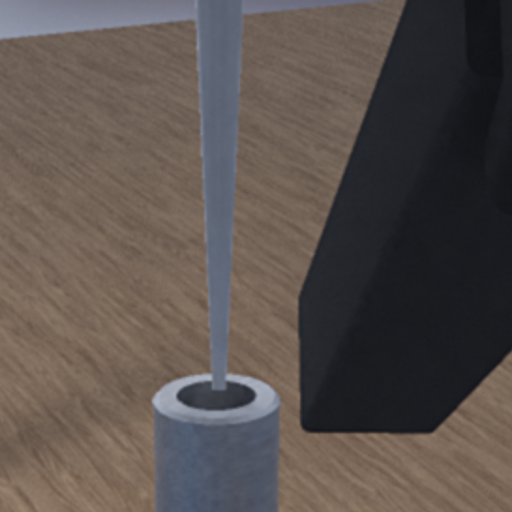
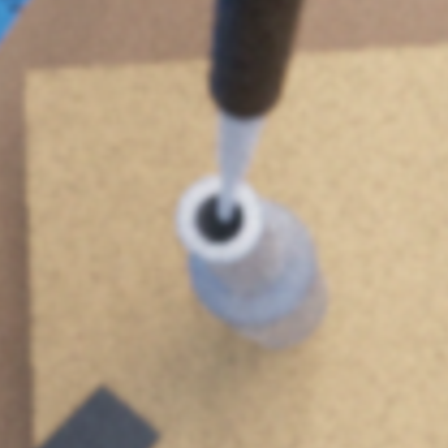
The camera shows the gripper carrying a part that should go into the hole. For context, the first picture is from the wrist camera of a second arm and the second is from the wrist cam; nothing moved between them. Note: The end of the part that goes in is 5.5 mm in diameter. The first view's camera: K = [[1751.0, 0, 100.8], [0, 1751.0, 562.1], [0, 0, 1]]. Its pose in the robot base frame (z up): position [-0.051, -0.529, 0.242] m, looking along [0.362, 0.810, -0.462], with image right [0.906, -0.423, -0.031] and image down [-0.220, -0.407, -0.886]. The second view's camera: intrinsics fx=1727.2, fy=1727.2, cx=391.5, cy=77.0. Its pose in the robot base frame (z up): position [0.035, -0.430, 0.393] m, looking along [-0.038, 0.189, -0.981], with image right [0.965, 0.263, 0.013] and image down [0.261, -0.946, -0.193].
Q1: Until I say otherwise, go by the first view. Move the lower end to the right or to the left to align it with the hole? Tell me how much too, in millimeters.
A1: left, 0.2 mm
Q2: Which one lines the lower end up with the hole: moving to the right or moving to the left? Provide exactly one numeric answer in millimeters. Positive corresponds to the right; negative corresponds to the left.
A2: -0.2
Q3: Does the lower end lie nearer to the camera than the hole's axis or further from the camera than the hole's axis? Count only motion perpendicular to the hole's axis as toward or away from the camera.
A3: further
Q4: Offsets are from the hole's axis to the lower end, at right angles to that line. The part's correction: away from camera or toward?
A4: Toward the camera.
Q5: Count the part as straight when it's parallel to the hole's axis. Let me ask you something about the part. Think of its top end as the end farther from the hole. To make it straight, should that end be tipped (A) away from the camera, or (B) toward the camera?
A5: B
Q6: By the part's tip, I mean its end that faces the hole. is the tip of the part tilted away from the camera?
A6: no
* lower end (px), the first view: [218, 388]
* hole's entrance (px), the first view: [216, 395]
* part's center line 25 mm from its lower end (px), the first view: [219, 70]
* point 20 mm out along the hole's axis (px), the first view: [216, 150]
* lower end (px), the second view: [225, 214]
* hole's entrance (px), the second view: [219, 218]
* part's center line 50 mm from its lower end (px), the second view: [245, 89]
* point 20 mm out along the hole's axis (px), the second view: [203, 197]
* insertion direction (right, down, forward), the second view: [-0.01, 0.19, 0.98]
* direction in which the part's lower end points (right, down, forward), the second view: [-0.13, 0.31, 0.94]
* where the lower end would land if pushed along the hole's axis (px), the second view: [225, 215]
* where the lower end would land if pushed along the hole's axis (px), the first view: [218, 391]
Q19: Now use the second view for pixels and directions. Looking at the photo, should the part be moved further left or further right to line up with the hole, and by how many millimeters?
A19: Further left, 0.7 mm
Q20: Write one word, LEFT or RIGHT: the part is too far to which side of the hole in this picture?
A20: RIGHT
